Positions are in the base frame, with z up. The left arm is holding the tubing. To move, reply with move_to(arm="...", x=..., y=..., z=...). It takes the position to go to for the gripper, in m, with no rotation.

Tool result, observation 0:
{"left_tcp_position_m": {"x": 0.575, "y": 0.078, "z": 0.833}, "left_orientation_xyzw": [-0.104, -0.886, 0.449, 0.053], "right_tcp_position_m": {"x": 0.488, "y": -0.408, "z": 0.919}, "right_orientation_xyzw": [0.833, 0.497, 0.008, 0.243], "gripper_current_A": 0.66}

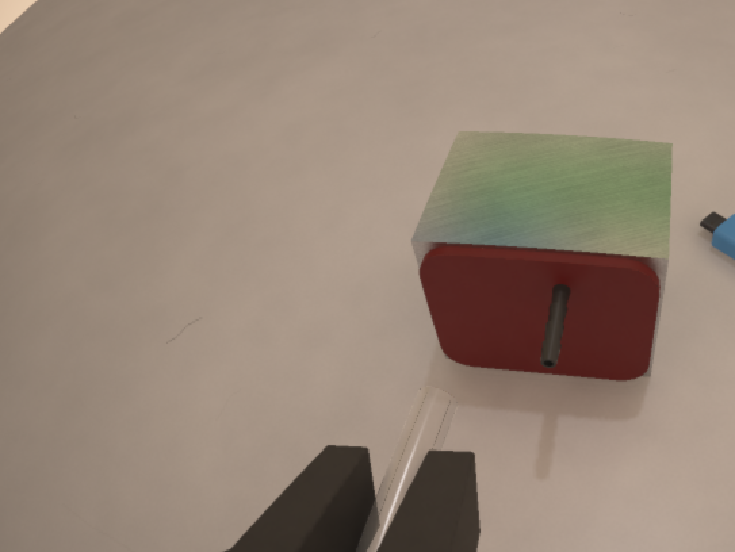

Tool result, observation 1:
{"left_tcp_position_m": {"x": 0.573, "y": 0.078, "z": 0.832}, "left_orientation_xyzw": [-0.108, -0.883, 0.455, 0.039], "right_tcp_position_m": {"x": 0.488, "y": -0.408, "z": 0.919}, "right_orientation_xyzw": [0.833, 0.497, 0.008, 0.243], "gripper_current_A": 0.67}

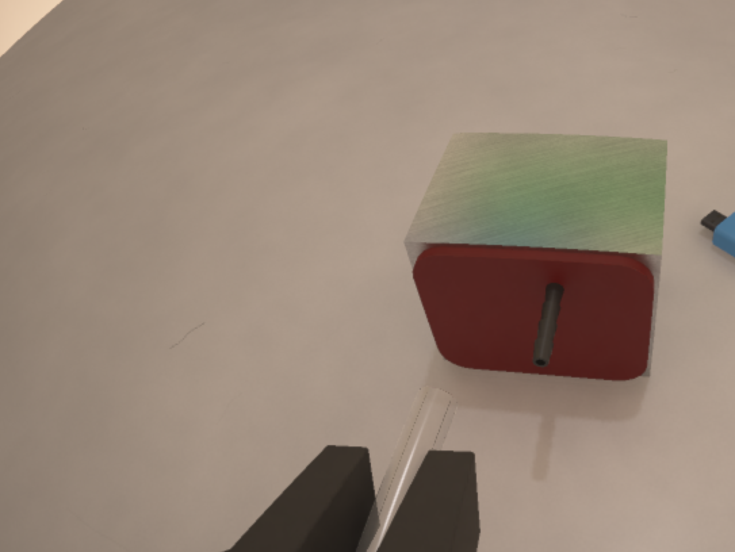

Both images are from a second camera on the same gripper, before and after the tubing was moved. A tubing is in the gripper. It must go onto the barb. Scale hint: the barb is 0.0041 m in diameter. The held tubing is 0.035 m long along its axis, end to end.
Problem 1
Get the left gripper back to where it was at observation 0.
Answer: move_to(arm="left", x=0.575, y=0.078, z=0.833)
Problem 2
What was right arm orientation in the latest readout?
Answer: [0.833, 0.497, 0.008, 0.243]
